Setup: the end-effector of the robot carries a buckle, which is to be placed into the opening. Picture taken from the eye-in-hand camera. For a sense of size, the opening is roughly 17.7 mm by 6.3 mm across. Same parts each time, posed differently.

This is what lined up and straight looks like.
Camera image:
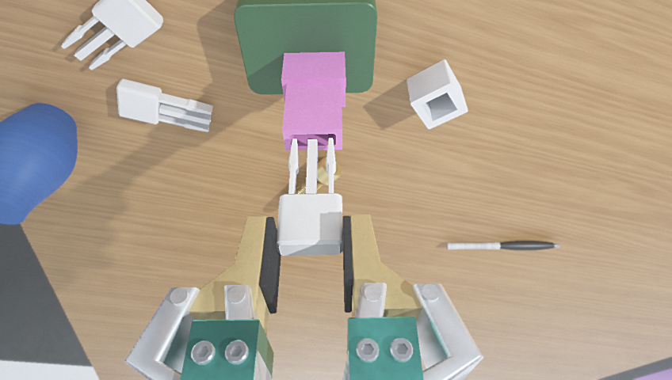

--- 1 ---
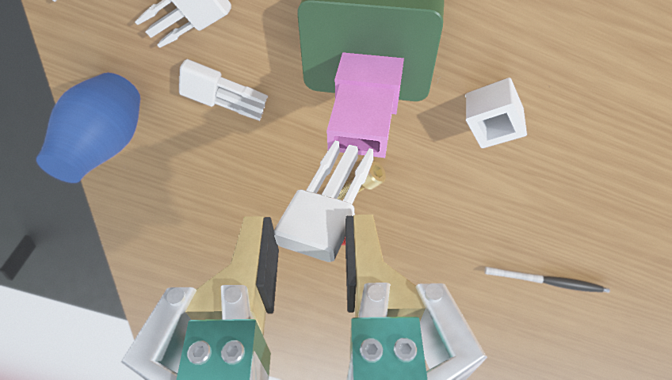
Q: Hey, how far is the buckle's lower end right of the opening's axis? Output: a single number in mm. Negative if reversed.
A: -0.5
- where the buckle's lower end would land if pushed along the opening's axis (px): (354, 146)

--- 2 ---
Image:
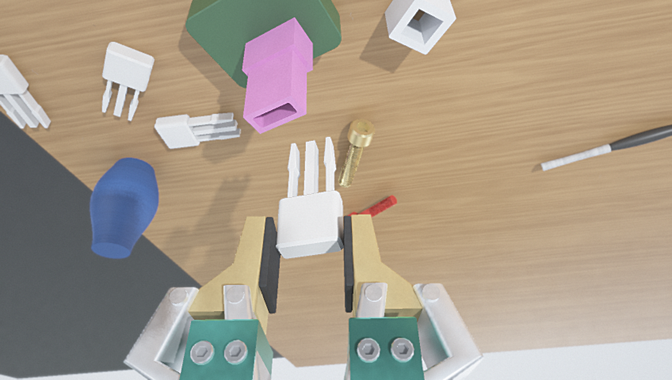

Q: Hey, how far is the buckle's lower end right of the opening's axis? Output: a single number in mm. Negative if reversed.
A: 15.0
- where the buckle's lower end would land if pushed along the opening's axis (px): (312, 120)
